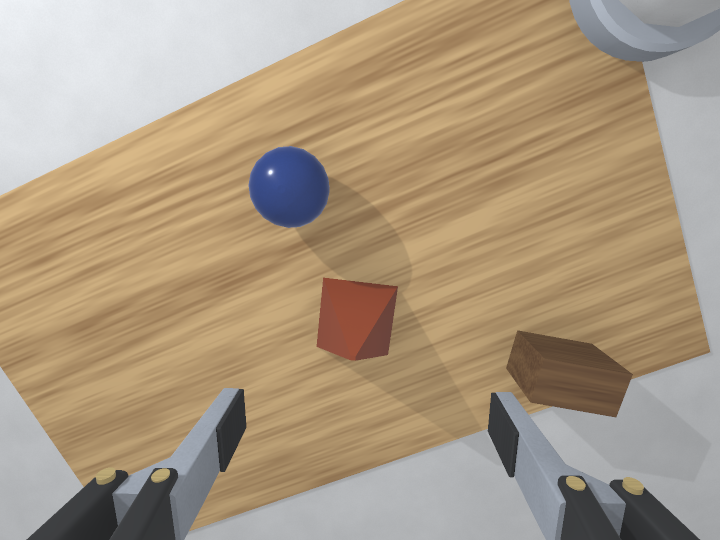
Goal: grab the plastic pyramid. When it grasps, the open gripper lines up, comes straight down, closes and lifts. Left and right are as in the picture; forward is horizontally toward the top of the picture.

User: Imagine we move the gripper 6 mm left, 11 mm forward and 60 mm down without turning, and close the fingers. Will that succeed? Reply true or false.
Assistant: true
